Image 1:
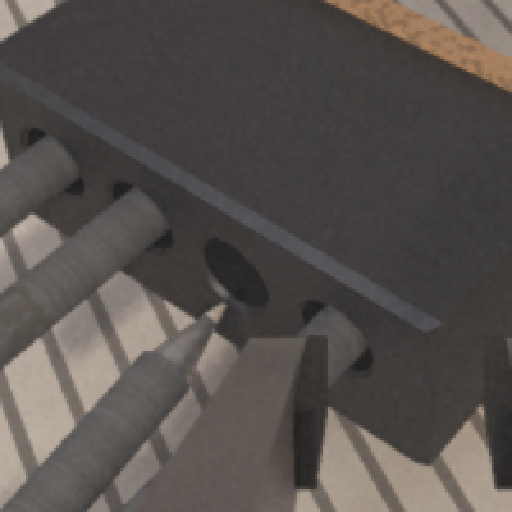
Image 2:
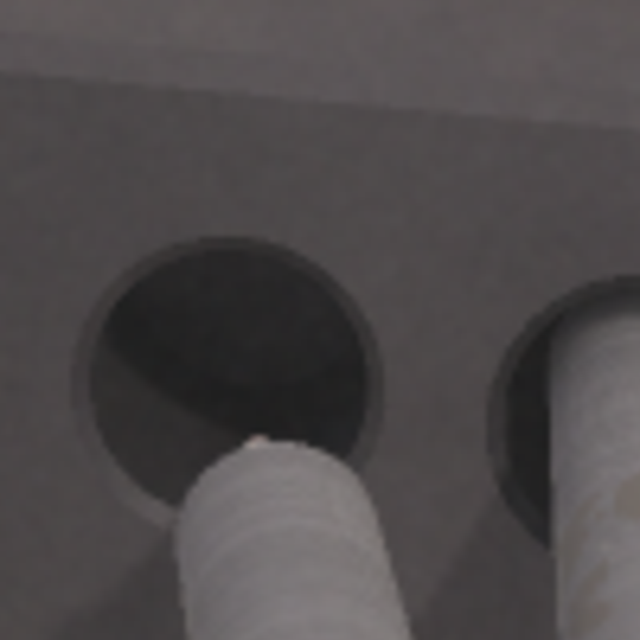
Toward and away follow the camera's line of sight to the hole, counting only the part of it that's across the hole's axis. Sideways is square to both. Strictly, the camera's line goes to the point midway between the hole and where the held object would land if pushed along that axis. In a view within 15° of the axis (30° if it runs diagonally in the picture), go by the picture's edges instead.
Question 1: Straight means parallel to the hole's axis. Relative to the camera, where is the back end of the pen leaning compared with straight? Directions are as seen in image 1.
Toward the camera

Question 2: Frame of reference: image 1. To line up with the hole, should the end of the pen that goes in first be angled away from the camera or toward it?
toward

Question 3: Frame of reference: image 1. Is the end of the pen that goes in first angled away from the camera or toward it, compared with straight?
away

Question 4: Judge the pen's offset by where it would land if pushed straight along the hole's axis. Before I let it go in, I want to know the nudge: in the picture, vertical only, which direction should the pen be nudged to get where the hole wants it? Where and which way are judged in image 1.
Up

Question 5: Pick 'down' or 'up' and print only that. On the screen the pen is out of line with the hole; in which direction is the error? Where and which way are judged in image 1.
down

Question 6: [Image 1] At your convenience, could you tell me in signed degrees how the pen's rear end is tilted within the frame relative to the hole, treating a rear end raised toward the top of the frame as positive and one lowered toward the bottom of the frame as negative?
-6°

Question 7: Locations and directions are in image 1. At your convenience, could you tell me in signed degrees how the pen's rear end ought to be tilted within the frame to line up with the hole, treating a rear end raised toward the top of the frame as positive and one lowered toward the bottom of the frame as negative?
+6°

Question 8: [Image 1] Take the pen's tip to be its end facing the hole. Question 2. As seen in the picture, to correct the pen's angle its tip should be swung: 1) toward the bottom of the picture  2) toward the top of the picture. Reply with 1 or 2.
1
